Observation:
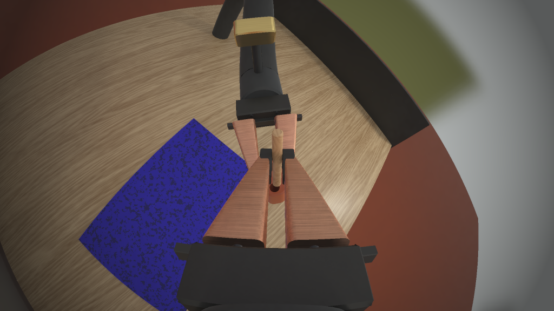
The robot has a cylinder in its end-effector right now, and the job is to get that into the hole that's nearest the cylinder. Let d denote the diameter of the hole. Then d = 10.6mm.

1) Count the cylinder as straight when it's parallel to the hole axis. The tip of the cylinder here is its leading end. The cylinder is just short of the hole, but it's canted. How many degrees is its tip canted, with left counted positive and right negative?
+2°
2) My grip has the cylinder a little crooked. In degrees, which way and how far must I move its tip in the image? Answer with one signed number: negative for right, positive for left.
-2°
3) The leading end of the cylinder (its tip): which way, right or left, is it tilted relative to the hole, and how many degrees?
Left, 2°
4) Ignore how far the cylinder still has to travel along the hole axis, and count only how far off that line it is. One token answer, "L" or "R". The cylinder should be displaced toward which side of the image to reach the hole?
L
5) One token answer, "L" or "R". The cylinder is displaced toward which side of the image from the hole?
R
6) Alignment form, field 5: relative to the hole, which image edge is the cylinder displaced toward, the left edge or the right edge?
Right edge
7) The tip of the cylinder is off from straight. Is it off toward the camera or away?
toward
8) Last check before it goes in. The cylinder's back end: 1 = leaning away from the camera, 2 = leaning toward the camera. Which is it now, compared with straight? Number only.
1
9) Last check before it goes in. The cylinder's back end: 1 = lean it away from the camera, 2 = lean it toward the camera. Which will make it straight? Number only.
2
